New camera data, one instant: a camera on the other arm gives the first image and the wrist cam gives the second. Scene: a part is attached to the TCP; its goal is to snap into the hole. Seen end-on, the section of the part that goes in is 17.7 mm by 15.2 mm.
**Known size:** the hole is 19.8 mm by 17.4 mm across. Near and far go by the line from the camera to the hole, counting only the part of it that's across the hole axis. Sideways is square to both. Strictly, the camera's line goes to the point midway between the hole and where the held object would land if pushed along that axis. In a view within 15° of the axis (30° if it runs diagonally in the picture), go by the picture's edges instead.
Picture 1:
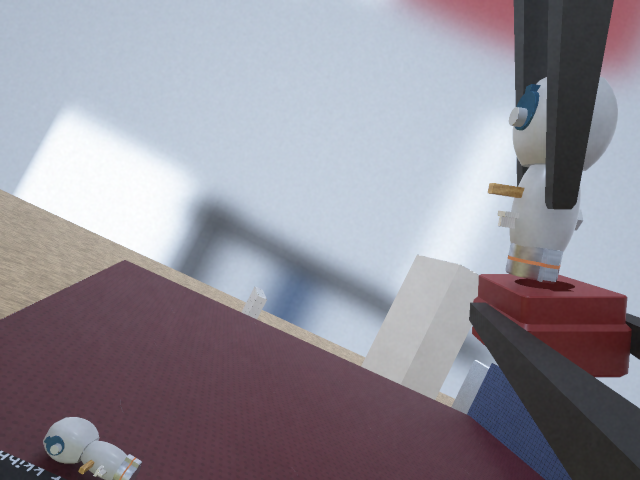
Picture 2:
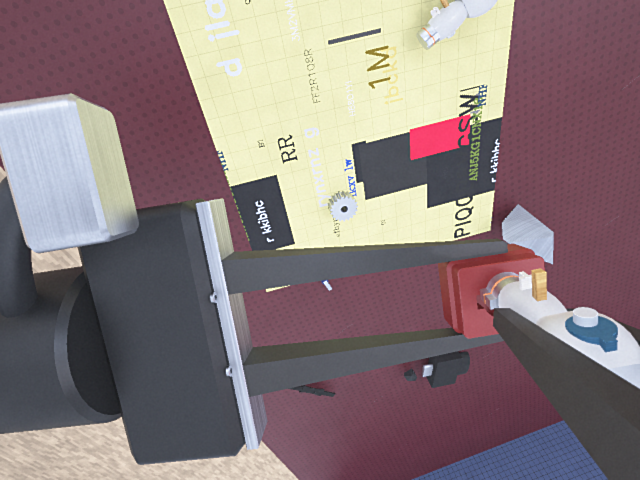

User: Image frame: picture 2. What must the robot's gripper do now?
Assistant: Swing the part's rear end 9° up in the image, pivoting on its tip. Twist it 2° clockwise, as seen from its rear end. Shift the part 1.4 mm right and 4.8 mm down in the image. Then push it straight in.
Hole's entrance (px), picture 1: [543, 283]
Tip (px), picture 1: [530, 276]
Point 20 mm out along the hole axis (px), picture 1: [547, 222]
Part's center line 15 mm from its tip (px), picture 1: [539, 231]
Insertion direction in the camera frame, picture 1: [0.00, 1.00, 0.10]
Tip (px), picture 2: [504, 288]
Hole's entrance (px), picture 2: [504, 298]
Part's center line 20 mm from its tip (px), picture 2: [530, 312]
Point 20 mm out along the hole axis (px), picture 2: [529, 315]
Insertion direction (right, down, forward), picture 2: [-0.01, -0.16, 0.99]
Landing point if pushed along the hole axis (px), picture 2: [501, 287]
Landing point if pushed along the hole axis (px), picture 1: [529, 284]
